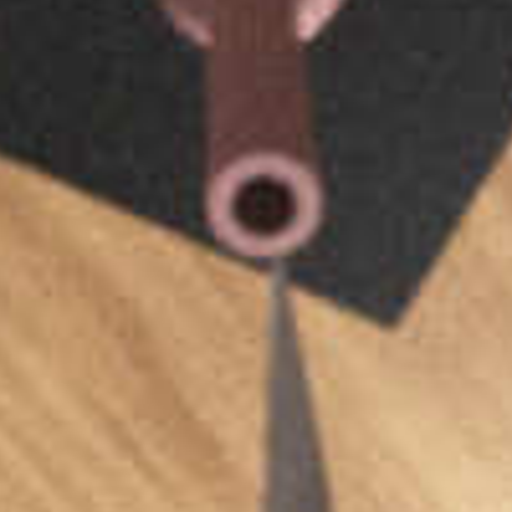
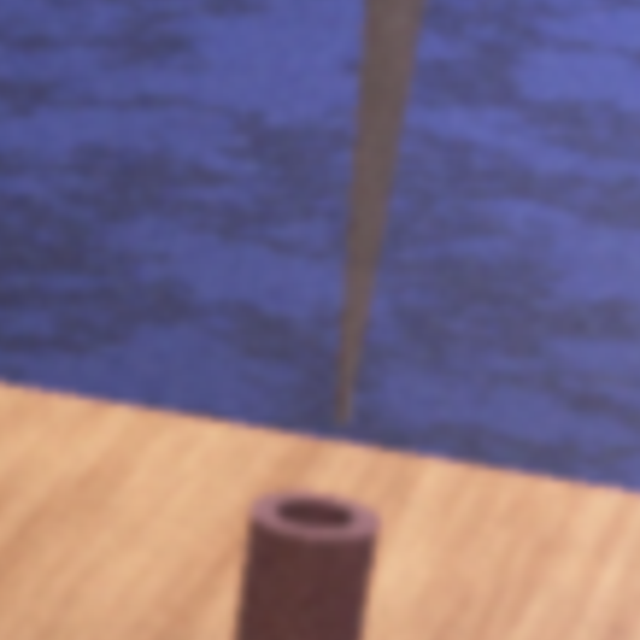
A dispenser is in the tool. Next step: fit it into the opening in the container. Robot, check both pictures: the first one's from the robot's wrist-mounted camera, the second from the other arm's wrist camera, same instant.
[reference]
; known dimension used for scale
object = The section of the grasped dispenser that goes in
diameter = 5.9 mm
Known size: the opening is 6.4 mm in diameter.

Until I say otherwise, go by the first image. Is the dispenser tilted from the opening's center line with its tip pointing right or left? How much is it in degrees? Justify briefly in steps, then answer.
Tip at x=278, y=265
30 mm back along its center line: x=291, y=431
If it were straight, that would be at x=290, y=438
The difference has a component of 1.0 px right
At about 13.01 px/mm, that's 1.0 / 13.01 = 0.1 mm
Its back end leans asin(0.1 / 30) = 0° that way
So: 0°
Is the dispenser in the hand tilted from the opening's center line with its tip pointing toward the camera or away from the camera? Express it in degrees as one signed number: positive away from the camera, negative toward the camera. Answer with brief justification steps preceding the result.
If it were straight, the dispenser would be seen about 26° from end-on
It's seen about 25° from end-on
Its back end leans 26 - 25 = 1° toward the camera, so its tip points away from the camera
So: 1
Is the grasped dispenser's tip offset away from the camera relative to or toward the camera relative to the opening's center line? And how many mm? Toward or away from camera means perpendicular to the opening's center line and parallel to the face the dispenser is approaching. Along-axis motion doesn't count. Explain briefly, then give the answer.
The first image: tip at x=278, y=265, opening at x=264, y=206
The second image: tip at x=341, y=423, opening at x=315, y=514
Let g be the gap along the axis, d the offset away from the first image's camera, and s the offset to the right in the first image
s ≈ 1.0 mm
In the first image it looks 5.3 mm out along the axis: 0.42 g + 0.91 d - 0.01 s = 5.3
In the second image it looks 7.4 mm out along the axis: 0.94 g + 0.27 d + 0.23 s = 7.4
Solving: g = 6.9 mm, d = 2.7 mm
So: away, 2.7 mm
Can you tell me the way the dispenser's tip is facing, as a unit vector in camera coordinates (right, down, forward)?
[-0.02, -0.51, 0.86]
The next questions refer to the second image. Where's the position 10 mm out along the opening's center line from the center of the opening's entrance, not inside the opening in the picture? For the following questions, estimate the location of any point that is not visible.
x=332, y=396
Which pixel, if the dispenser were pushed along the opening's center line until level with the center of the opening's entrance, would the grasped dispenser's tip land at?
x=329, y=504
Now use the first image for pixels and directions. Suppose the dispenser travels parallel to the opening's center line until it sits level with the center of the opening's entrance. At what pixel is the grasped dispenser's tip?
x=276, y=232
